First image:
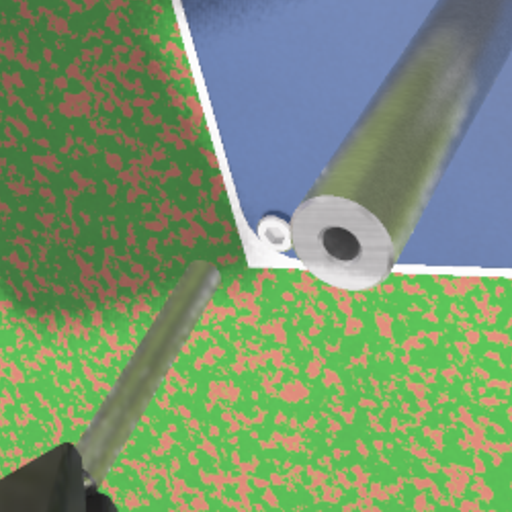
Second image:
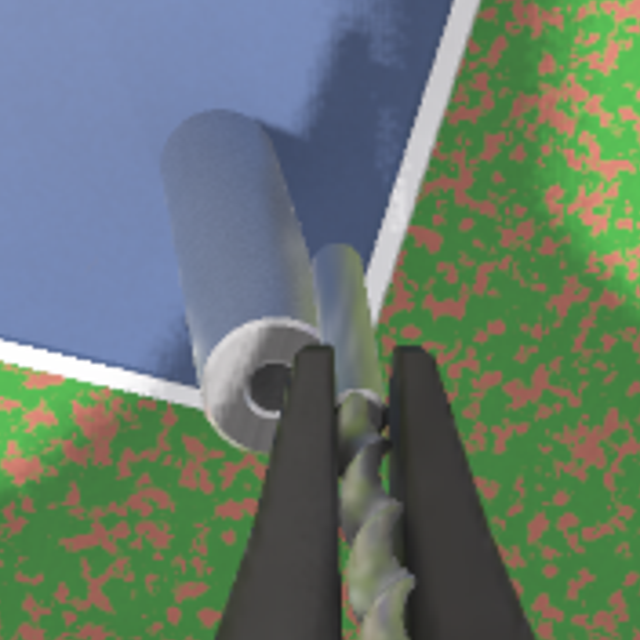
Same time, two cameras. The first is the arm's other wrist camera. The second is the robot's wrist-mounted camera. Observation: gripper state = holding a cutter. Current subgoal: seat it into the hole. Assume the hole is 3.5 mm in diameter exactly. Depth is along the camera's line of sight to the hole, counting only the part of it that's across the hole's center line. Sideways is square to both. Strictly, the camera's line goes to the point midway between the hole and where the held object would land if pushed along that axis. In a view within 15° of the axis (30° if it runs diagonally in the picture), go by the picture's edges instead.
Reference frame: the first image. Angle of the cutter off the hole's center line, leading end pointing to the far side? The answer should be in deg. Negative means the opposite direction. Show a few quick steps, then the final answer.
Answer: If it were straight, the cutter would be seen about 44° from end-on
It's seen about 47° from end-on
Its rear end leans 47 - 44 = 3° to the far side, so its leading end points to the near side
Answer: -3
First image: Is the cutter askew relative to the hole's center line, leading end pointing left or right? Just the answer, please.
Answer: Left
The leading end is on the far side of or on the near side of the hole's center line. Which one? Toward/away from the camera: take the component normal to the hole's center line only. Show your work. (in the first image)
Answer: The first image: leading end at [205, 272], hole at [339, 246]
The second image: leading end at [336, 265], hole at [275, 389]
Let g be the gap along the axis, d the offset away from the first image's camera, and s the offset to the right in the first image
s ≈ -8.4 mm
In the first image it looks 8.4 mm out along the axis: 0.65 g + 0.76 d + 0.04 s = 8.4
In the second image it looks -6.5 mm out along the axis: 0.39 g - 0.87 d + 0.29 s = -6.5
Solving: g = 5.2 mm, d = 7.0 mm
Answer: Far side
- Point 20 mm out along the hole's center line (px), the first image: [251, 389]
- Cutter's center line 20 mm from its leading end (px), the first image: [107, 433]
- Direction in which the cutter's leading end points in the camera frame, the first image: [0.44, -0.44, 0.78]
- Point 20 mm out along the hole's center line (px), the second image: [308, 520]
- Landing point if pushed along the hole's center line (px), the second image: [327, 238]
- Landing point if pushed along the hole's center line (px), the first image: [229, 240]
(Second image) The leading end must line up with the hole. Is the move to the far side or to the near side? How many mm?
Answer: Far side, 9.1 mm
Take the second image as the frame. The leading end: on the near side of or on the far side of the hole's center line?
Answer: Near side
